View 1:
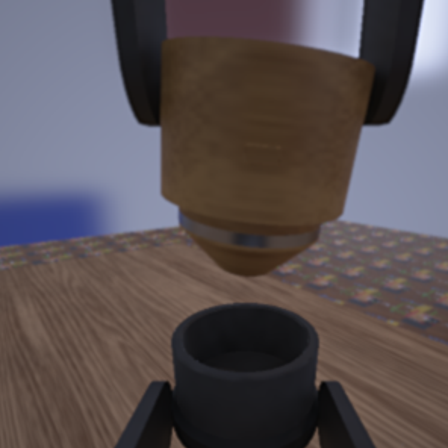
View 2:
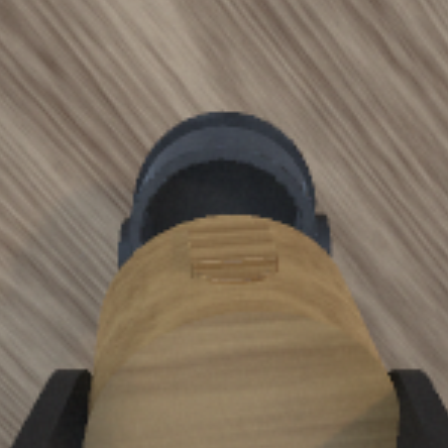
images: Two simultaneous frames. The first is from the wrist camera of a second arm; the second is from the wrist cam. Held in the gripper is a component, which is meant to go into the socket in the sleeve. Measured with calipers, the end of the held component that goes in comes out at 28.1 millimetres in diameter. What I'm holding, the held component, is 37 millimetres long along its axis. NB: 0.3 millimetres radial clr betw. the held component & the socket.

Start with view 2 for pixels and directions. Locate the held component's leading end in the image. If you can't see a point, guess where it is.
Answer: [219, 279]

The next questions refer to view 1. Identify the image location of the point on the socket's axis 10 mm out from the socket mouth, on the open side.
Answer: [245, 293]

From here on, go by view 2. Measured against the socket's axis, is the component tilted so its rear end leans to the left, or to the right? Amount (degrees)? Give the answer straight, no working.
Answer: 6° right

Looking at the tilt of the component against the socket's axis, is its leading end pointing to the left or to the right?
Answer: left

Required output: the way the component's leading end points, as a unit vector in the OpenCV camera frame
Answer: [-0.11, -0.36, 0.93]

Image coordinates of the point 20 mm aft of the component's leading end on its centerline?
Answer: [231, 355]

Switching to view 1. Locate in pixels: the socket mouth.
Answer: [245, 333]

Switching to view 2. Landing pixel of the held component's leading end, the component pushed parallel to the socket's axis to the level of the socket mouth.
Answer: [222, 238]

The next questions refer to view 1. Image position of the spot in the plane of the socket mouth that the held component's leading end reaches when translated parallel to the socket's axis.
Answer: [245, 333]

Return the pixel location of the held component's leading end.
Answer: [244, 265]

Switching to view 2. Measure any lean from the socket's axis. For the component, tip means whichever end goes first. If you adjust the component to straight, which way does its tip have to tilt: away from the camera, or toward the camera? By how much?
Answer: Away from the camera, 3 degrees

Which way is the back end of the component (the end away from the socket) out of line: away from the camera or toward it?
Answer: Away from the camera

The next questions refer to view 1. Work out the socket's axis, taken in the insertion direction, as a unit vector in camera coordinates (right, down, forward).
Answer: [0.00, 0.92, 0.39]

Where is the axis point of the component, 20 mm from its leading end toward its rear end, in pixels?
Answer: [256, 166]

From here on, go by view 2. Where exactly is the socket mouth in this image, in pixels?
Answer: [222, 238]

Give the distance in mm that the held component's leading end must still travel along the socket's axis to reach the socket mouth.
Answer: 17 mm
